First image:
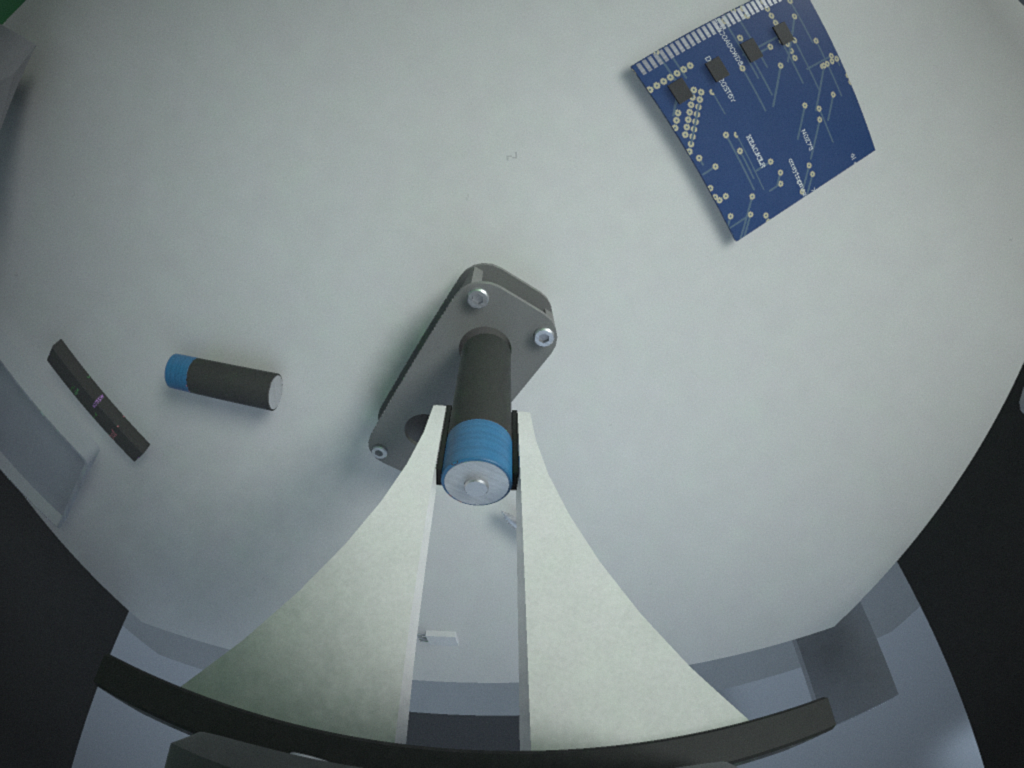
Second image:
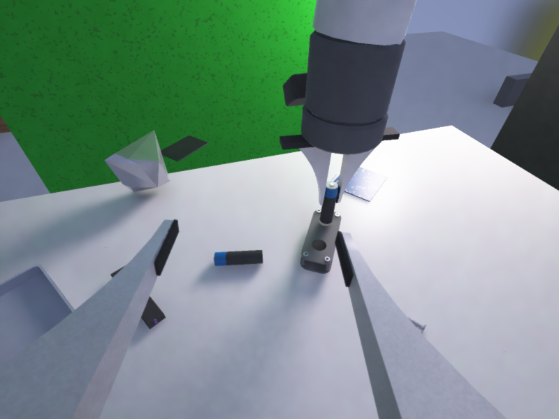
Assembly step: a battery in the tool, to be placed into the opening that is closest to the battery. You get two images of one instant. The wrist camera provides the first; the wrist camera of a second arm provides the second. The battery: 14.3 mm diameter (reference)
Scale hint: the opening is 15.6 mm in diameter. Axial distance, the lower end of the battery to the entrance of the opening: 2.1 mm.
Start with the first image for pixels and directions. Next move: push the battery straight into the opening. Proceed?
Yes. It's lined up and straight, so guide it straight in.
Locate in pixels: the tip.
[486, 354]
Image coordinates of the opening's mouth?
[485, 350]
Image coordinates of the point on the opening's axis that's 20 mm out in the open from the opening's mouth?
[481, 389]
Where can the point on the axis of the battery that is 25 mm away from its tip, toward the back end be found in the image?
[482, 407]
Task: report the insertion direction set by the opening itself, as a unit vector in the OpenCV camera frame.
[-0.01, -0.57, 0.82]
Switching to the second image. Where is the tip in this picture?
[326, 219]
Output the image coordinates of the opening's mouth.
[325, 221]
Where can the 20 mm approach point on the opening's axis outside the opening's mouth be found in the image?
[327, 208]
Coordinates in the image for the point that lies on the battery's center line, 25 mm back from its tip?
[328, 203]
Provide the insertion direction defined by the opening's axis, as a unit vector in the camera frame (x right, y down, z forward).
[-0.02, 0.74, 0.67]
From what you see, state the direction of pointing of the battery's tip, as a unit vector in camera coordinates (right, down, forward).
[-0.01, 0.74, 0.67]
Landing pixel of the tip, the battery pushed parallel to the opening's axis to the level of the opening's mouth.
[325, 221]
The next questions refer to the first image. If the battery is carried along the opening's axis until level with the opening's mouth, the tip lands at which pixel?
[486, 350]
